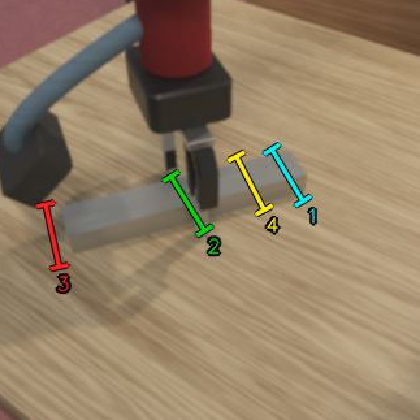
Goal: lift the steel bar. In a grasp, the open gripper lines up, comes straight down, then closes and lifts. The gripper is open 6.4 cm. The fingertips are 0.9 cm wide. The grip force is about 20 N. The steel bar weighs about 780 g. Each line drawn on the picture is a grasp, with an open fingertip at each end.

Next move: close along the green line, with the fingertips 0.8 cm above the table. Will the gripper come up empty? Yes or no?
No
